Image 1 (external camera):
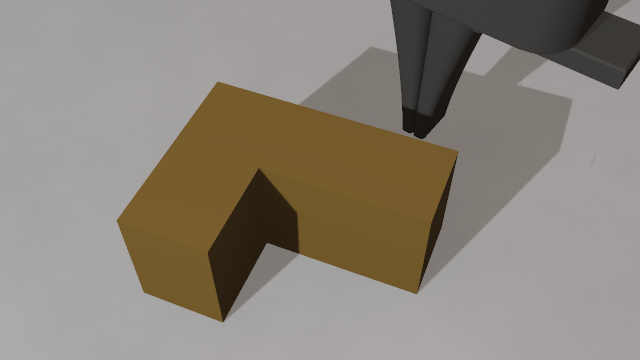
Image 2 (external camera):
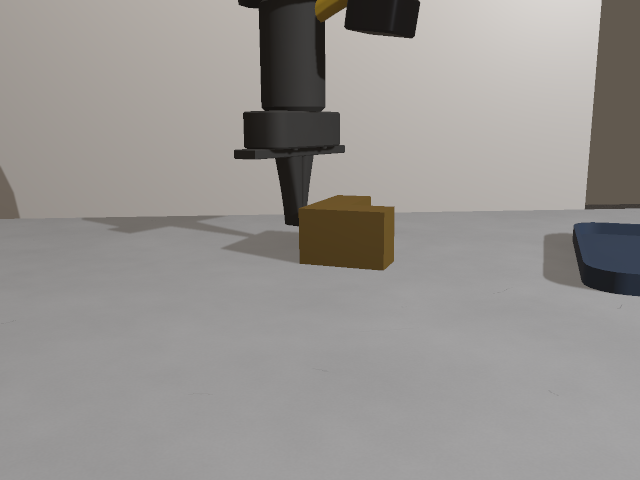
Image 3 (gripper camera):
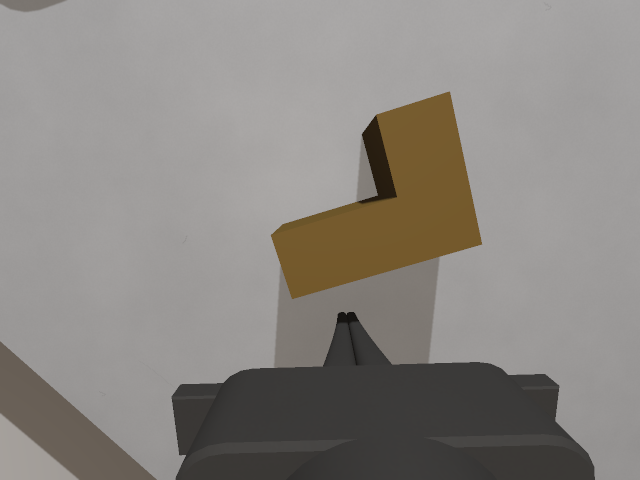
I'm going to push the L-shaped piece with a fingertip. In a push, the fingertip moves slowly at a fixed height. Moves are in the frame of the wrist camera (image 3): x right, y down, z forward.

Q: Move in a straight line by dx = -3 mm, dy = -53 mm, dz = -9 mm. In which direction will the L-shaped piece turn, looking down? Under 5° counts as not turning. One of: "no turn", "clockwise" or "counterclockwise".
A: clockwise

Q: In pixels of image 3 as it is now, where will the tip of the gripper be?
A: (341, 208)
